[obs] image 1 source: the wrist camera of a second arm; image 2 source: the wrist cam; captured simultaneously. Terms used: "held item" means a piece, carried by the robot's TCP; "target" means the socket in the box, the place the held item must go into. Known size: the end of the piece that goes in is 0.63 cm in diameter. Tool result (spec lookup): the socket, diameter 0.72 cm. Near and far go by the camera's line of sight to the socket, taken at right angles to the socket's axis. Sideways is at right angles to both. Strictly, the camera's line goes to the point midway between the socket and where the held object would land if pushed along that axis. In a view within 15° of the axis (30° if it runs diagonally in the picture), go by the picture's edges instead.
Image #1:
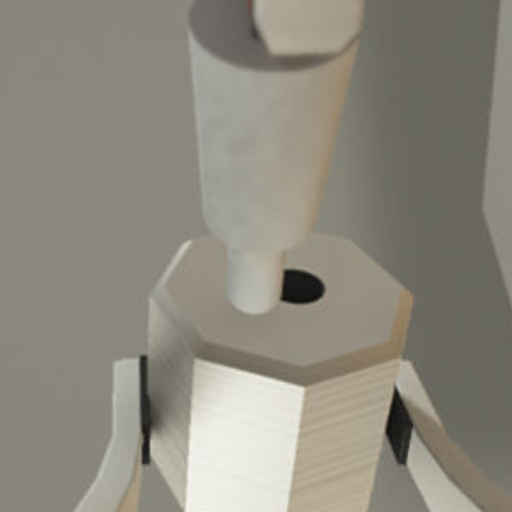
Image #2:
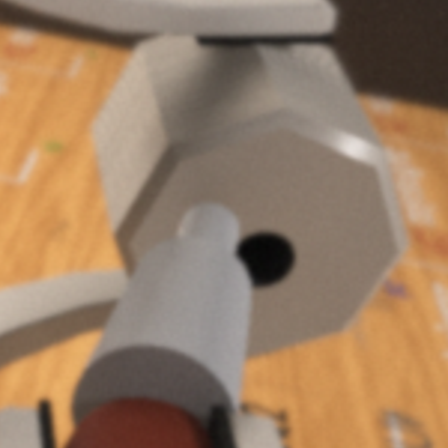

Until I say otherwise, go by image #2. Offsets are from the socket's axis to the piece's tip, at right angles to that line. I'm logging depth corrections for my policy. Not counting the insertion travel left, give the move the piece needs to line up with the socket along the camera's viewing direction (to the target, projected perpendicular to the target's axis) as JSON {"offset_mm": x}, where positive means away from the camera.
{"offset_mm": 8.9}
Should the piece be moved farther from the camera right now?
Yes
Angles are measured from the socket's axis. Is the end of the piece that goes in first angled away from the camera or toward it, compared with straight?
away
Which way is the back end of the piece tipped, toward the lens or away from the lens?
Toward the lens
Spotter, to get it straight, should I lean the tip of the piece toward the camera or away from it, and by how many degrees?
Toward the camera, 10.3°
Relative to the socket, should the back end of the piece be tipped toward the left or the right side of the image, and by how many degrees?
Toward the right side, 13.8 degrees
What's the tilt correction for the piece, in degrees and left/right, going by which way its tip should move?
13.8° left
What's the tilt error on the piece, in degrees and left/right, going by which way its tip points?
13.8° right
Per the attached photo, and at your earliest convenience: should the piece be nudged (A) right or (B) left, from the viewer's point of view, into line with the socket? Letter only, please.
A
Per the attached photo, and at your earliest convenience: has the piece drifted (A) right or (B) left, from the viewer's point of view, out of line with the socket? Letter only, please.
B
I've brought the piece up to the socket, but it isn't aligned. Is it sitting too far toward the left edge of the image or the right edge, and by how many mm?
The left edge, 4.2 mm
